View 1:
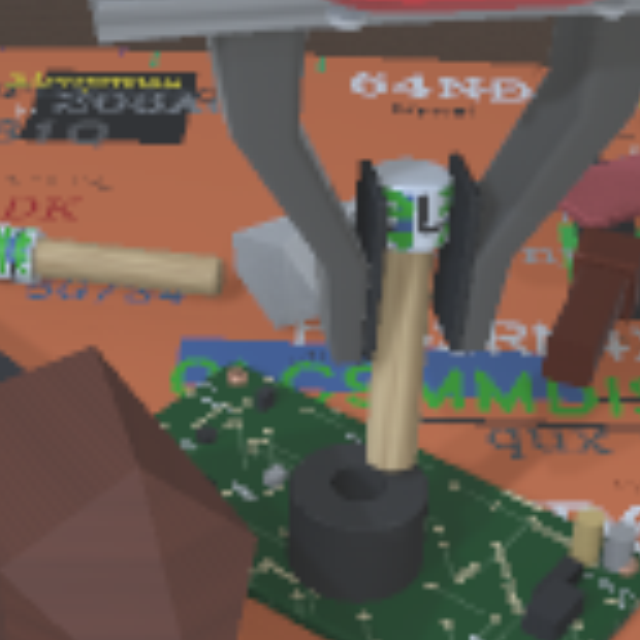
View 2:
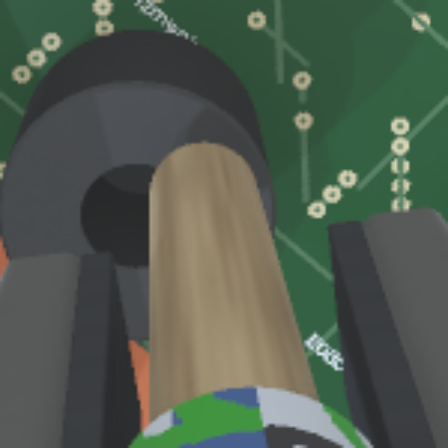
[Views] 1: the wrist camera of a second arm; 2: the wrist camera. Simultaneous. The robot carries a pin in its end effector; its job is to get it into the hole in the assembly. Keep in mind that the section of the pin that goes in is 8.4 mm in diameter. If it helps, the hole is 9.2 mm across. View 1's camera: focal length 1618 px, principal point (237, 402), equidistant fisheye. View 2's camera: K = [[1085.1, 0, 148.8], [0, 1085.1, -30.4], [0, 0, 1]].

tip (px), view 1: (390, 460)
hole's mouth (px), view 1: (359, 483)
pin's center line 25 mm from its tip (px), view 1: (400, 325)
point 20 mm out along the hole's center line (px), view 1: (365, 383)
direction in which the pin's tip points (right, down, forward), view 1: [-0.01, 0.85, 0.52]
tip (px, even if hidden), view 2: (203, 191)
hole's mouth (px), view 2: (136, 216)
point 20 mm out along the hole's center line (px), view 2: (127, 354)
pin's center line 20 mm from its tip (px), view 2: (218, 303)
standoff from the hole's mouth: 2.2 mm
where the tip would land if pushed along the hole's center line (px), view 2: (202, 179)
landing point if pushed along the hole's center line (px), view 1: (389, 470)
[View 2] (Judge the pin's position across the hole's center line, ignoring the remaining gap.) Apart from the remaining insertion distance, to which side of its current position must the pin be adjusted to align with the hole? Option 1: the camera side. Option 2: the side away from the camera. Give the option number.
2
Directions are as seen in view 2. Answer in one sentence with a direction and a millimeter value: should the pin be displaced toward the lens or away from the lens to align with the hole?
It should be displaced 3.2 mm away from the lens.
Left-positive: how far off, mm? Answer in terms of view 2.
-5.3 mm
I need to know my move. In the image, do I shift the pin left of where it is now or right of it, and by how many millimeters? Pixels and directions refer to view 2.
Left of it, 5.3 mm
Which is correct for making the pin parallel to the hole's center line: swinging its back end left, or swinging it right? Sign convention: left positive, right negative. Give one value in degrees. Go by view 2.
1
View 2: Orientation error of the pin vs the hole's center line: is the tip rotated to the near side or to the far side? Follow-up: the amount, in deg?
5° to the far side
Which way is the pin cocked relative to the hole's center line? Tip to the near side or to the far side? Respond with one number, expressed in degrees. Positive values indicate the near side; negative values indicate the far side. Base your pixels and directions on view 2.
-5
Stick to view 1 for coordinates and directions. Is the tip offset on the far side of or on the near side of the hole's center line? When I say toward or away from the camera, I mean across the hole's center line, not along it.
far side
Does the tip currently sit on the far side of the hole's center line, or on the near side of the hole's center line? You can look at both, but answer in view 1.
far side
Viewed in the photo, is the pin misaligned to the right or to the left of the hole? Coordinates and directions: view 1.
Right
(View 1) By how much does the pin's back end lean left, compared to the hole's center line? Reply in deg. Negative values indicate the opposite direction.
0
